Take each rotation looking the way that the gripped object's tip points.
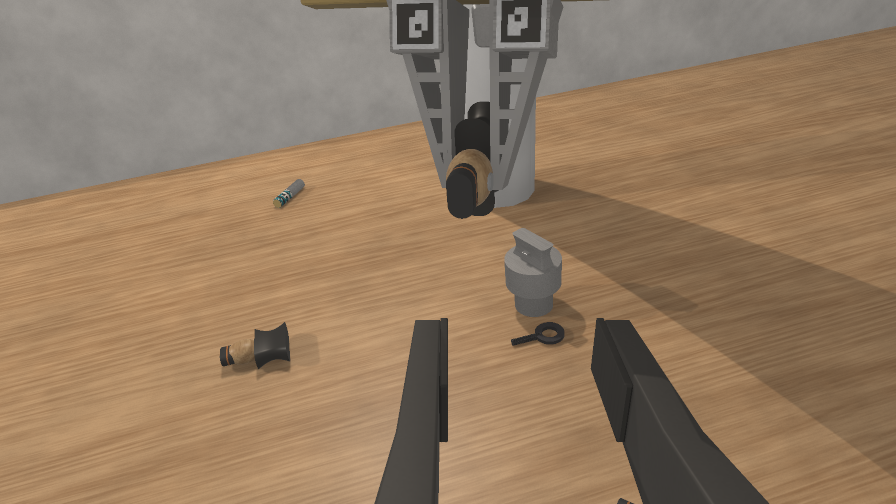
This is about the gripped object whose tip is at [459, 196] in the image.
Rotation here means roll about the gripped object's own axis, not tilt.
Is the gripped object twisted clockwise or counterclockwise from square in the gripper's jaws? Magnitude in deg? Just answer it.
Clockwise, 1°
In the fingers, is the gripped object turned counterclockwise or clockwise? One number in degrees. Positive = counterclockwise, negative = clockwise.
-1
